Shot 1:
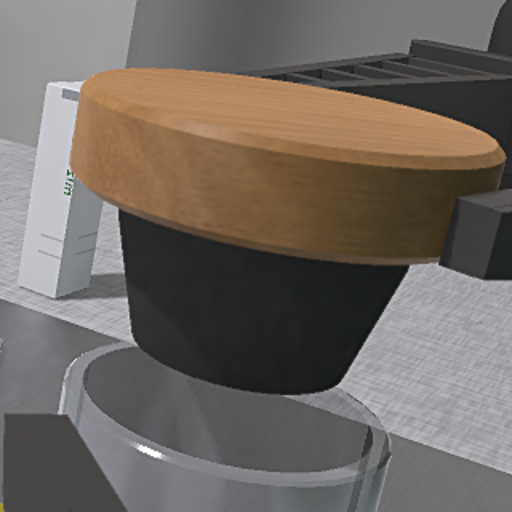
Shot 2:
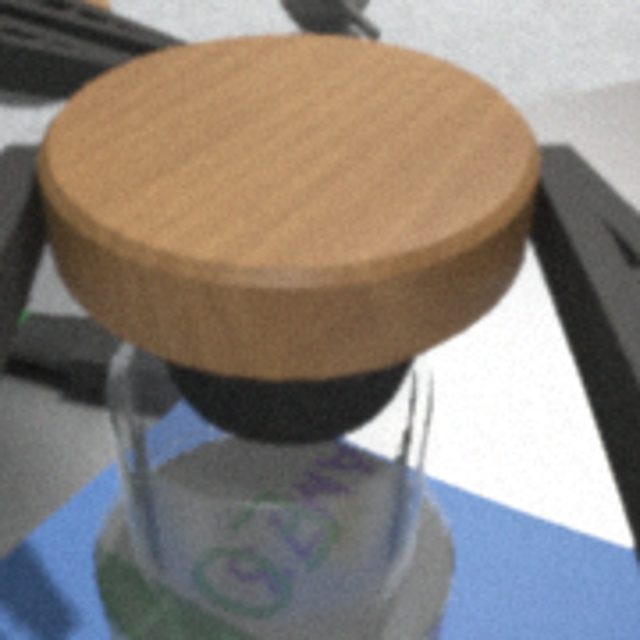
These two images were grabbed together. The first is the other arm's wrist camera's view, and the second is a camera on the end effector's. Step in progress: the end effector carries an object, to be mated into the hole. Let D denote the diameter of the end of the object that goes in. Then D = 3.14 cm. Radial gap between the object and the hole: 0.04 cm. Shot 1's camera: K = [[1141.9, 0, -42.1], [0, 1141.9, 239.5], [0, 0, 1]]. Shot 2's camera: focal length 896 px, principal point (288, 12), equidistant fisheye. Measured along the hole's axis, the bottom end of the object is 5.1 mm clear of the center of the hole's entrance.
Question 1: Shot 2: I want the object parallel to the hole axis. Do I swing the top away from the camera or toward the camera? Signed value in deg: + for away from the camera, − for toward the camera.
0
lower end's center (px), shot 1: (236, 349)
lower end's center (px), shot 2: (289, 362)
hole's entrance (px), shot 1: (224, 401)
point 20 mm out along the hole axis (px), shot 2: (267, 230)
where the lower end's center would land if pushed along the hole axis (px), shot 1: (227, 390)
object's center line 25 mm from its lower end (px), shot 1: (280, 134)
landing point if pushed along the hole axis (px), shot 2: (289, 396)
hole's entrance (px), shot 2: (270, 377)
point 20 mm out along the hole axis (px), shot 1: (260, 232)
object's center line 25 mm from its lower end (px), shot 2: (288, 154)

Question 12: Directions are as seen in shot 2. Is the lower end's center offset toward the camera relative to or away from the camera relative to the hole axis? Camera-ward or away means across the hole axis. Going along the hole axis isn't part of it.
toward
